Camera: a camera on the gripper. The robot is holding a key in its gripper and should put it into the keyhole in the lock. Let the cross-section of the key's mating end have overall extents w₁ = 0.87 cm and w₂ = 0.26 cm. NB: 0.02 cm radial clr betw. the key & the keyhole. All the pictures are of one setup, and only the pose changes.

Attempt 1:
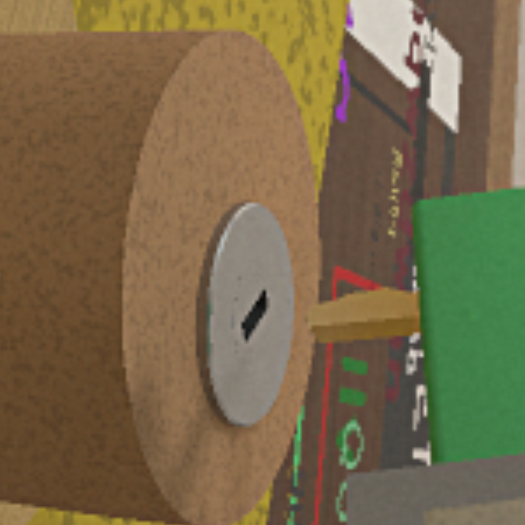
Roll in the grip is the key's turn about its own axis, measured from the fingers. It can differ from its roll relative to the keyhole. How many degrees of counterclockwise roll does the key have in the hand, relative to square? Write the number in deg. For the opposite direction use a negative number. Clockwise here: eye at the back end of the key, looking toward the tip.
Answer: 2

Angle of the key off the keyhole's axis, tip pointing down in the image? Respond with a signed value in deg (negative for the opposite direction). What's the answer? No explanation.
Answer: 7

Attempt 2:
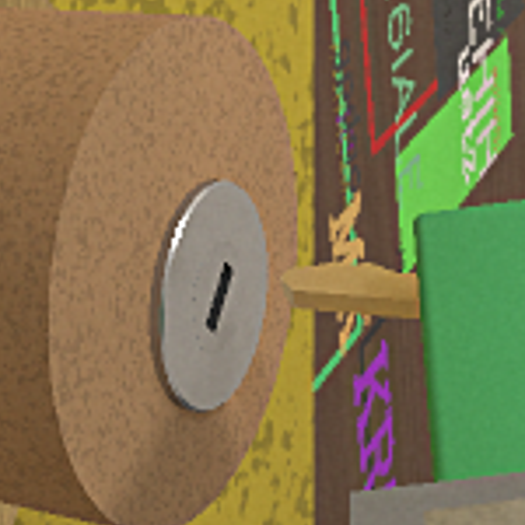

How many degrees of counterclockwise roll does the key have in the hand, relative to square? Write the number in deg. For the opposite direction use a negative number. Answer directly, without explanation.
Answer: -3

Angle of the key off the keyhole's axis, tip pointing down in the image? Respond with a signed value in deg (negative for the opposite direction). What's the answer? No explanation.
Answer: 2

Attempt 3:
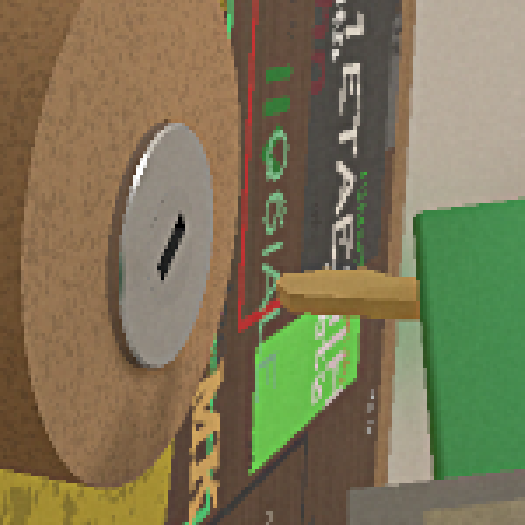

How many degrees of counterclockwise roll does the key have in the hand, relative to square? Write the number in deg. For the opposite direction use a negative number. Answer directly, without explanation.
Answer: -5

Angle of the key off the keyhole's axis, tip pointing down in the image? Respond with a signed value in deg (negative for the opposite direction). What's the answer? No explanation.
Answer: 3

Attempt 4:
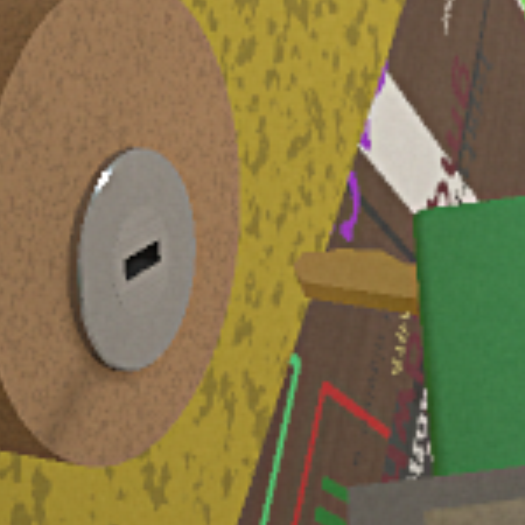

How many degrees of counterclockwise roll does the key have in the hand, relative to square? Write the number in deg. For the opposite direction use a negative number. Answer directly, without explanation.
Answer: 7

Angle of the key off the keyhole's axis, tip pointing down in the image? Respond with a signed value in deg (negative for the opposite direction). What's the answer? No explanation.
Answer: -3

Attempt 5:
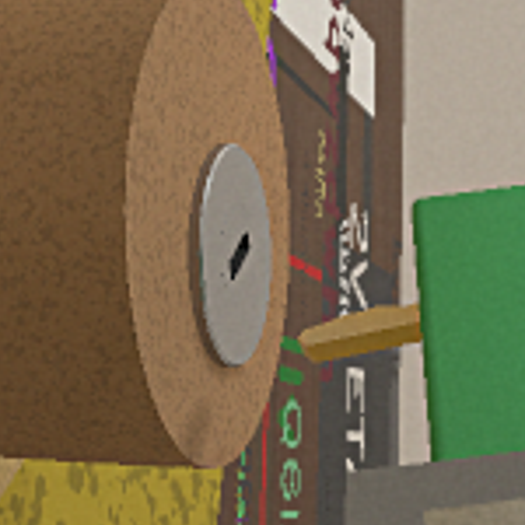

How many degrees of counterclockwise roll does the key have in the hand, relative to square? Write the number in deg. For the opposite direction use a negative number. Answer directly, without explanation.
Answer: -5

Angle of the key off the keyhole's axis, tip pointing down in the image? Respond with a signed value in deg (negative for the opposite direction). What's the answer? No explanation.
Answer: 10

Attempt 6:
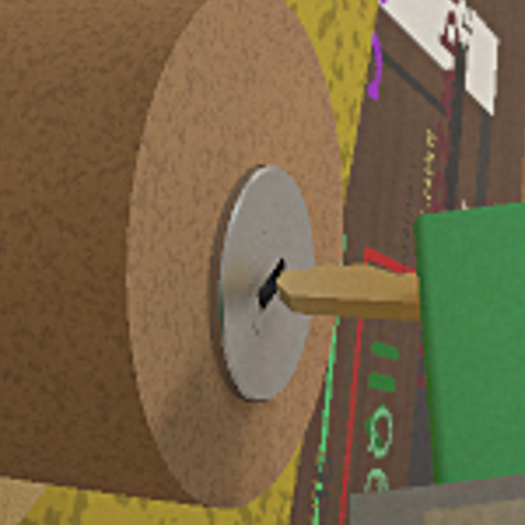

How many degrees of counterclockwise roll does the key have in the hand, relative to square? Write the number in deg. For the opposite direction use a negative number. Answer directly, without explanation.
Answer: 0

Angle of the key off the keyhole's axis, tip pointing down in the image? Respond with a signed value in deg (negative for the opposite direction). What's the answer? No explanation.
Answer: 0
